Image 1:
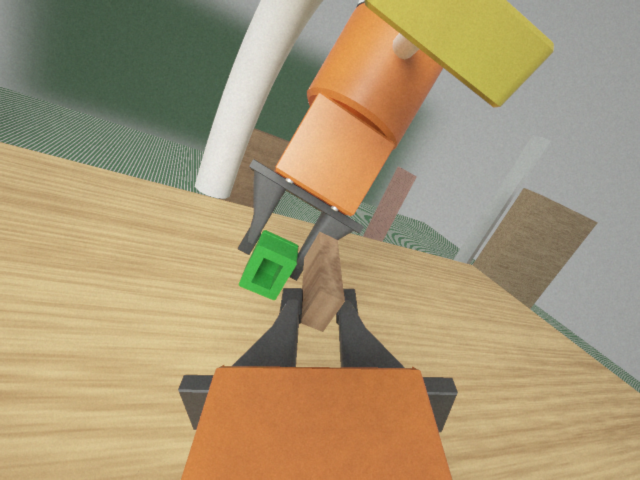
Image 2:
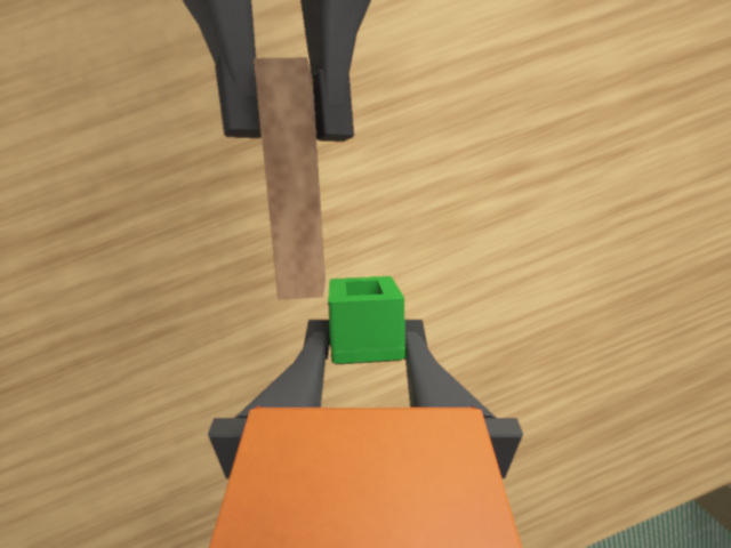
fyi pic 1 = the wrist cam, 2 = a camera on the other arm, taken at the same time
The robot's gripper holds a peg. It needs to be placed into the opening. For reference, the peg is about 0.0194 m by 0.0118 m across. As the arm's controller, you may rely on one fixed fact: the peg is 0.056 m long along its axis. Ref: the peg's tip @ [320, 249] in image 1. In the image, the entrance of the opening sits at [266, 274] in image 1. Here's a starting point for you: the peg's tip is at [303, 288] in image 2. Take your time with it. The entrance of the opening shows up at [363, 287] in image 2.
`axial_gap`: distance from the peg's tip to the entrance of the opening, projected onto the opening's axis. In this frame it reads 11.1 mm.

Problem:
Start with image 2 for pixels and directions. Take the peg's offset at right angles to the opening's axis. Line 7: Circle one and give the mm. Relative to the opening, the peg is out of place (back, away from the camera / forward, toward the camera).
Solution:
Forward, toward the camera, 38 mm
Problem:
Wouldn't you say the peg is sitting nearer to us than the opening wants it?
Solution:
Yes
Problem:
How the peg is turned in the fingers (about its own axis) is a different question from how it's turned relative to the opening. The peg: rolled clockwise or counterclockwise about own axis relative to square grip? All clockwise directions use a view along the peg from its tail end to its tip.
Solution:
clockwise
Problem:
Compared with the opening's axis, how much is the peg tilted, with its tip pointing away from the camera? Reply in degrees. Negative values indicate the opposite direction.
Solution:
0.0
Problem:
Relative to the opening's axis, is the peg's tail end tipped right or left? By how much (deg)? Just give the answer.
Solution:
0.5° left
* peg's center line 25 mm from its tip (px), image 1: [321, 272]
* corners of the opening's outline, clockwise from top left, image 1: [263, 257], [283, 266], [269, 290], [250, 282]
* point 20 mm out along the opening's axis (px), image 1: [261, 292]
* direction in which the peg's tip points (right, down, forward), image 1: [0.00, -0.46, 0.89]
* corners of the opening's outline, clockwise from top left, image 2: [345, 281], [377, 280], [383, 294], [346, 296]
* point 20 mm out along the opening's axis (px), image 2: [361, 237]
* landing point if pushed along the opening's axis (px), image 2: [306, 325]
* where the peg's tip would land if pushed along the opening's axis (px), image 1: [320, 240]
